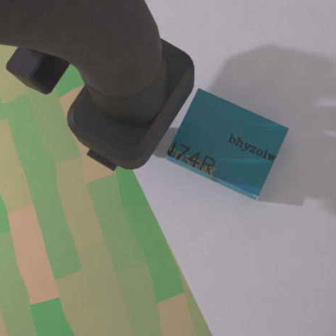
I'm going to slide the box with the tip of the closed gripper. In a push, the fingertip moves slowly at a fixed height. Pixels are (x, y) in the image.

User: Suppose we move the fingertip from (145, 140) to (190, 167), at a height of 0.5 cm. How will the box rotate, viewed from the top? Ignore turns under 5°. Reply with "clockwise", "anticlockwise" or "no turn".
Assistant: anticlockwise
